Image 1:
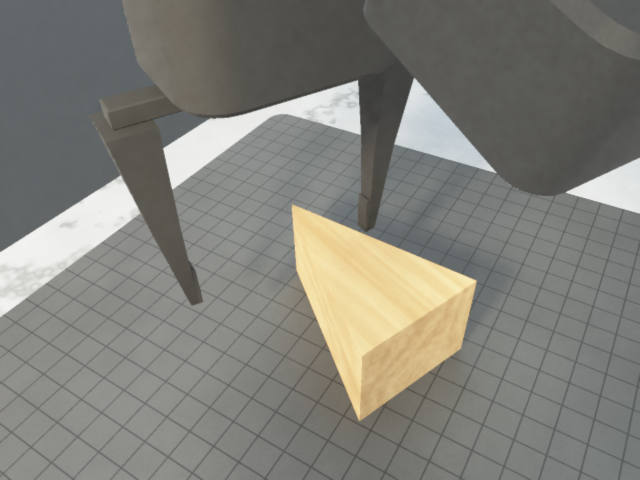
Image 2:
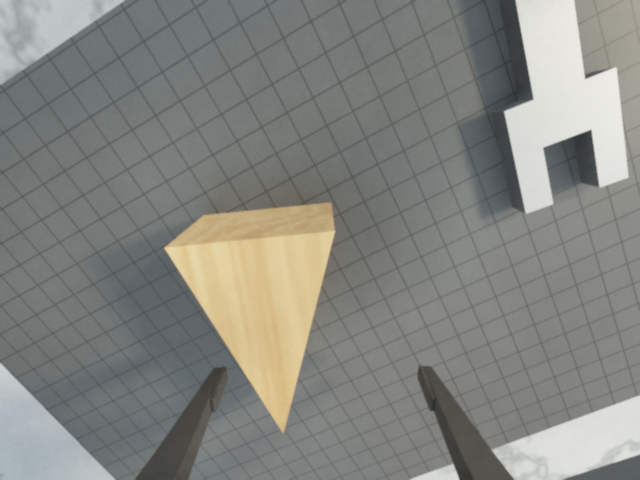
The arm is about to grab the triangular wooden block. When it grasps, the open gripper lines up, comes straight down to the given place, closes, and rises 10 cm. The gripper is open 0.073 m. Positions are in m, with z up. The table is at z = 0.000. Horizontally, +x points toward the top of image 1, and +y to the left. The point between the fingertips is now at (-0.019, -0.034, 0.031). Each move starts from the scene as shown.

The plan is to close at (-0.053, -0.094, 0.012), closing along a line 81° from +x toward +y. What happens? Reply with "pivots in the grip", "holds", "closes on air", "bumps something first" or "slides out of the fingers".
bumps something first

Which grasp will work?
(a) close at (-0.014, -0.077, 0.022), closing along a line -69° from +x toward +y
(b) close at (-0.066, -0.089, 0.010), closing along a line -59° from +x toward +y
(a)

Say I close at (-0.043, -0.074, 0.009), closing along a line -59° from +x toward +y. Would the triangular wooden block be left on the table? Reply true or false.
false

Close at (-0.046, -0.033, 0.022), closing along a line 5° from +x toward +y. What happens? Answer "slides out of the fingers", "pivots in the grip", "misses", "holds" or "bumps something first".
misses

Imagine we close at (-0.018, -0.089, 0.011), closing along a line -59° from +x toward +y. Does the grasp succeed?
No.

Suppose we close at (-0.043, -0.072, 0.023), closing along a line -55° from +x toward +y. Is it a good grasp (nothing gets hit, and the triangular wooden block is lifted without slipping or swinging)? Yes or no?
Yes

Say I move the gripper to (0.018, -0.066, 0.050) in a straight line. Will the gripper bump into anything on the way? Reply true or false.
false

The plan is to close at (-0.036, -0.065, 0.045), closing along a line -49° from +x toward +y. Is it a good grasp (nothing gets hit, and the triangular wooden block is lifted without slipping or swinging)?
No

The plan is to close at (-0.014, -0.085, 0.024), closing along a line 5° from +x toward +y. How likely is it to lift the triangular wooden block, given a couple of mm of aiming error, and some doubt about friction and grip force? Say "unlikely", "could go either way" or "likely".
could go either way

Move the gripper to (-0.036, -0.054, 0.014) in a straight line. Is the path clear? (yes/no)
yes
